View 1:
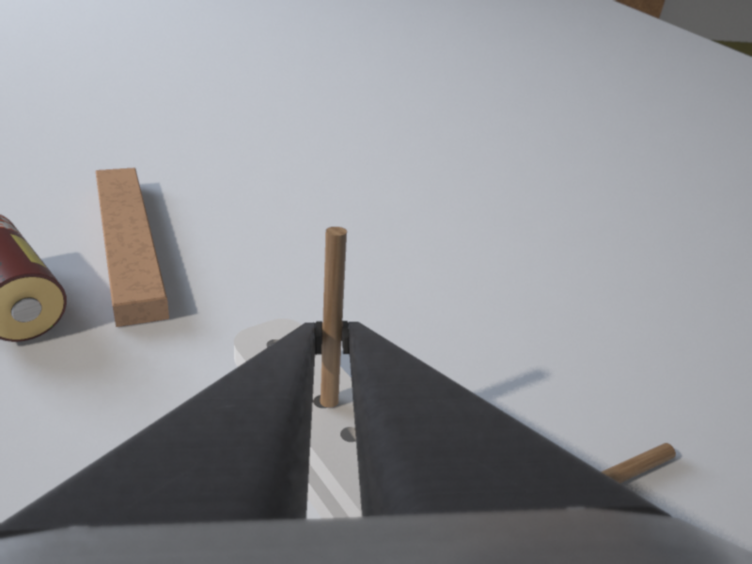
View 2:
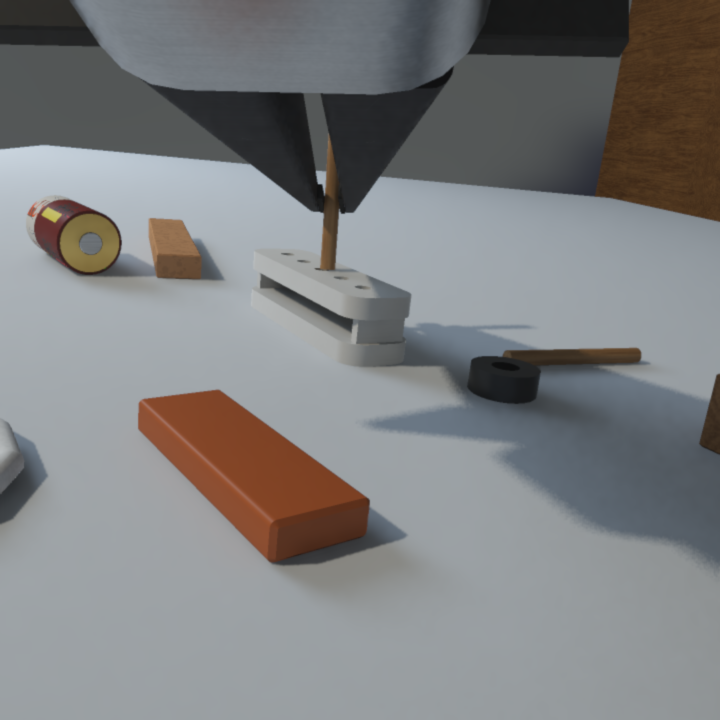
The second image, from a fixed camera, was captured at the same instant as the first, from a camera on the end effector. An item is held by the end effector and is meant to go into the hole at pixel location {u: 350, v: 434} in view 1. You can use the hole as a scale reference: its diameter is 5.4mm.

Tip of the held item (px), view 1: (329, 401)
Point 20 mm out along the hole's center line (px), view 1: (356, 378)
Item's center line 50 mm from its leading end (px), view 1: (336, 238)
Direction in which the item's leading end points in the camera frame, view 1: [-0.07, 0.87, 0.49]
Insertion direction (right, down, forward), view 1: [-0.10, 0.82, 0.56]
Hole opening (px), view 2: (341, 278)
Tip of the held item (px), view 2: (327, 268)
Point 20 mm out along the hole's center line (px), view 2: (347, 215)
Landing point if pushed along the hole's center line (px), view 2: (327, 270)
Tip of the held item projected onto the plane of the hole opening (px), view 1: (329, 402)

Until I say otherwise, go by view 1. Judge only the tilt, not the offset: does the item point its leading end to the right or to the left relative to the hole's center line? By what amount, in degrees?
Right, 2 deg

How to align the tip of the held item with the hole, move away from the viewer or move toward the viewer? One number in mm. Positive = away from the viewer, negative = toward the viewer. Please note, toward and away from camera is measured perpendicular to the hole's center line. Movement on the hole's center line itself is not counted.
-10.9

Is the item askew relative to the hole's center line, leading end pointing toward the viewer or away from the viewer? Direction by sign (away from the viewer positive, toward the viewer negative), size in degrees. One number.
-5

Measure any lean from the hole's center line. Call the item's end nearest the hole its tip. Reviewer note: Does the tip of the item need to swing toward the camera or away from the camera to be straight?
The tip needs to swing 5° away from the camera.

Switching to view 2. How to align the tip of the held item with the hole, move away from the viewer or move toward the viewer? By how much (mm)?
Toward, 11.8 mm

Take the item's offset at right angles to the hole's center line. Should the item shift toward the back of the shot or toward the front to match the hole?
Toward the front
